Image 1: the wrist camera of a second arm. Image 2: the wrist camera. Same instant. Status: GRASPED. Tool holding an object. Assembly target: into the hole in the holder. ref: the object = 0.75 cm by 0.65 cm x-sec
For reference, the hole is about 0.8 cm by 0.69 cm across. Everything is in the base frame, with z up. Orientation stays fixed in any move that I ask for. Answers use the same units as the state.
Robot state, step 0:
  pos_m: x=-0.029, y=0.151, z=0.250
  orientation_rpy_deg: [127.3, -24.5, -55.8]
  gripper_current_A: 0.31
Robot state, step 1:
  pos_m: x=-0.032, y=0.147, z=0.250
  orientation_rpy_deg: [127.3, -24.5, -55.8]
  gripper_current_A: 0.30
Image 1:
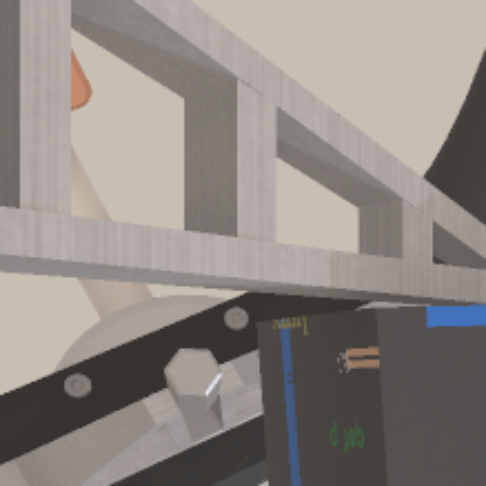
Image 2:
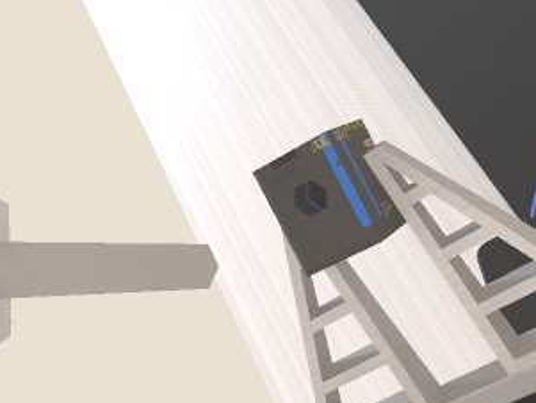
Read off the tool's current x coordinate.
-0.032 m
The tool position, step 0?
x=-0.029, y=0.151, z=0.250
